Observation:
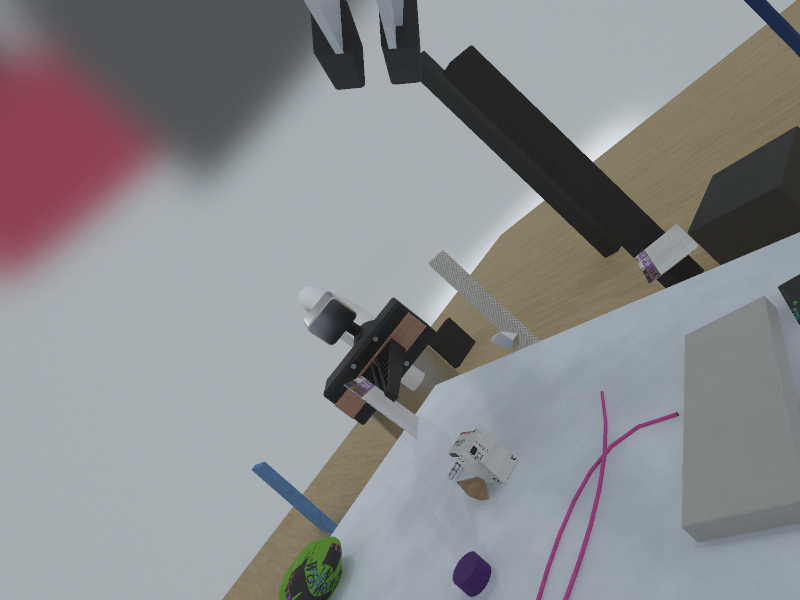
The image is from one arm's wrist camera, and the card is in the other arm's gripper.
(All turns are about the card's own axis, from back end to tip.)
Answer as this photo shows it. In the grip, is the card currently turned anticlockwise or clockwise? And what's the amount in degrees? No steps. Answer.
Anticlockwise, 3 degrees
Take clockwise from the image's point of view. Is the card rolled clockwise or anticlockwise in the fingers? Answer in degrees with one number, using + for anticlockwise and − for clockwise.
3
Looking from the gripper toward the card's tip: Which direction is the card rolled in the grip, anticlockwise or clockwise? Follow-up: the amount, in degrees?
Clockwise, 3 degrees
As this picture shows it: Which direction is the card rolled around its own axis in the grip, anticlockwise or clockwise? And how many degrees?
Anticlockwise, 3 degrees
